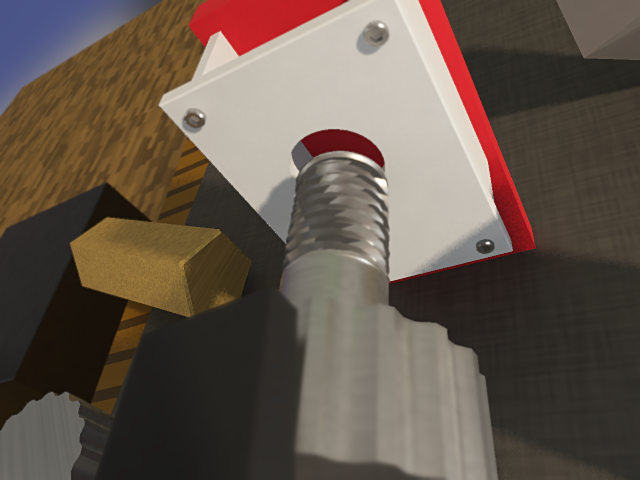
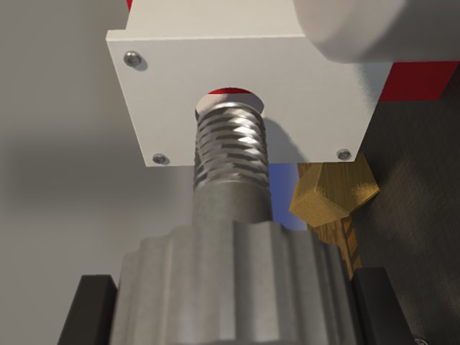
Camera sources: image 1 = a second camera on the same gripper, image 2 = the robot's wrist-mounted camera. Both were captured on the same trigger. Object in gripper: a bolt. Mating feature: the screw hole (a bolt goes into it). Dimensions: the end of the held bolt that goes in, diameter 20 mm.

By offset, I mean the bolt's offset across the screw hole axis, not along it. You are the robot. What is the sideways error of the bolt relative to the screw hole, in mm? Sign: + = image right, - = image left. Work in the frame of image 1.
+2 mm
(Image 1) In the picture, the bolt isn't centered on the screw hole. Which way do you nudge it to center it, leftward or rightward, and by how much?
Leftward, 2 mm
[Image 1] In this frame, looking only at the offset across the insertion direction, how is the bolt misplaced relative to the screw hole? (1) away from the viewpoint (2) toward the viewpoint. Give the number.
2
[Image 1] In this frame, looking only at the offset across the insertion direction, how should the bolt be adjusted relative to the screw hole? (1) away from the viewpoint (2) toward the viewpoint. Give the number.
1
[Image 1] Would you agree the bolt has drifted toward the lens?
Yes
